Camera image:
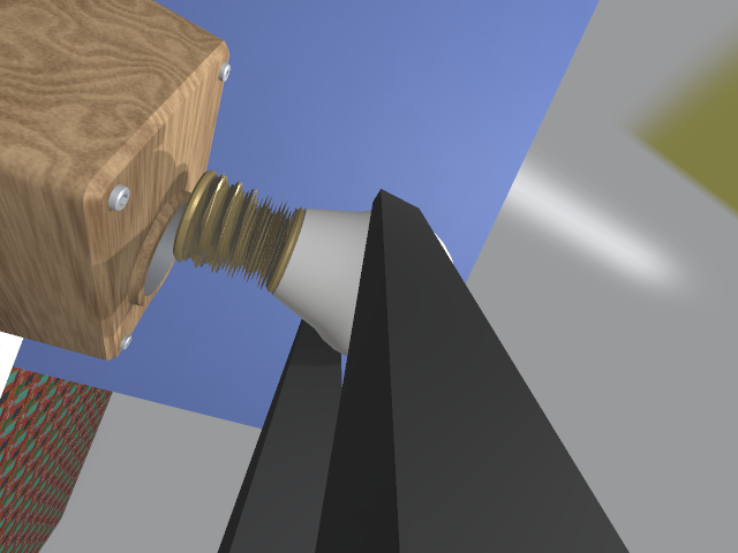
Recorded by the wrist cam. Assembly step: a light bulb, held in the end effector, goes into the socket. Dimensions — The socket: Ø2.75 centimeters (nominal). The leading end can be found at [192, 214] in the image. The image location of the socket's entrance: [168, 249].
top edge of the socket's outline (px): [188, 203]
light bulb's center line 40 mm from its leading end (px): [334, 269]
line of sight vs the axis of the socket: 79.8°
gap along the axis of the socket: 3 mm
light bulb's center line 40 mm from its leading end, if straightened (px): [332, 272]
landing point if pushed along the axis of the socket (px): [179, 208]
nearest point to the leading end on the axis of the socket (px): [180, 253]

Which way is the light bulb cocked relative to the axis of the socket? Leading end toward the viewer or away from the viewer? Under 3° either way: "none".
none

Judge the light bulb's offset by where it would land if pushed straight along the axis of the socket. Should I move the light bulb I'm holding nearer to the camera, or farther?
I should move it farther.

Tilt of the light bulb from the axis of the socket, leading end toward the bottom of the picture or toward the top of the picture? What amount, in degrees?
down, 1.5°

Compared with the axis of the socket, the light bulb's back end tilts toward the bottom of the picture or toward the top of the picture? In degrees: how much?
up, 1.5°
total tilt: 1.6°
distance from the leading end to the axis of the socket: 14 mm
